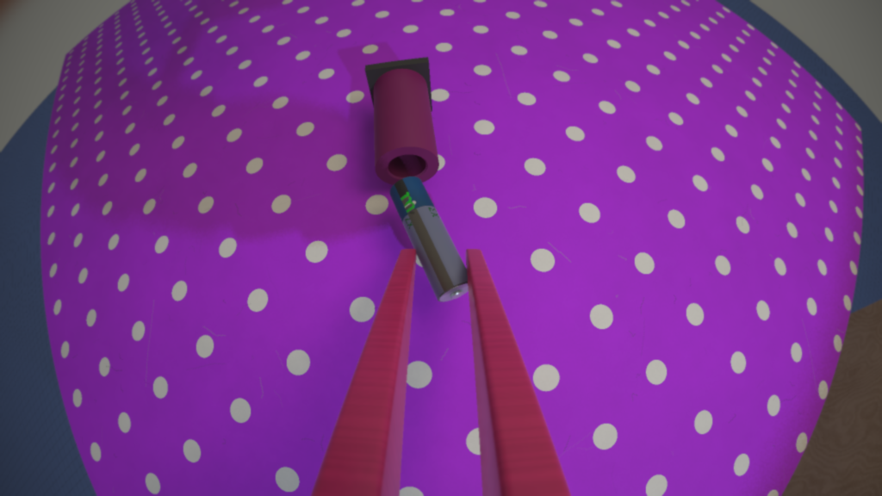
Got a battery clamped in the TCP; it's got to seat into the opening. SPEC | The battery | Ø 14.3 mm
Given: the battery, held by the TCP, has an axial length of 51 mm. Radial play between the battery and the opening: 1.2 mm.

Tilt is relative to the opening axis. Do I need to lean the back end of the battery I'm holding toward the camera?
No.
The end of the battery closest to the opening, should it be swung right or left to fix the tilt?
It should be swung right.
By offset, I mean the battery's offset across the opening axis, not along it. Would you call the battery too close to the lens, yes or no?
Yes
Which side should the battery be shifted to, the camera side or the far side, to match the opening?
The far side, 2.7 mm.
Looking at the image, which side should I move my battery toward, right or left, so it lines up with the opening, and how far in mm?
Right, 1.5 mm
